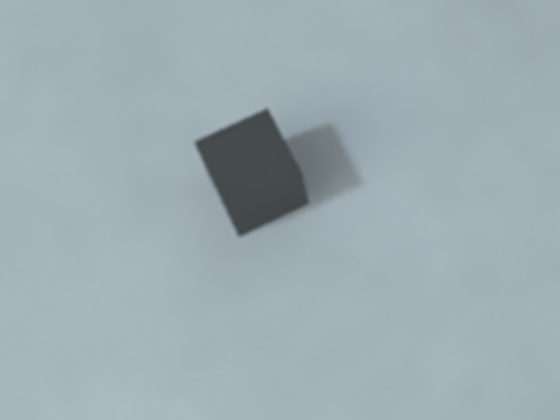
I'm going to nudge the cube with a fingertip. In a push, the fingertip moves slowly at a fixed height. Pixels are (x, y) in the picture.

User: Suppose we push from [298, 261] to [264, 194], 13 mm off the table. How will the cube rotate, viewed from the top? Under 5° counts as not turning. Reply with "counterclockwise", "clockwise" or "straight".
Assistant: straight
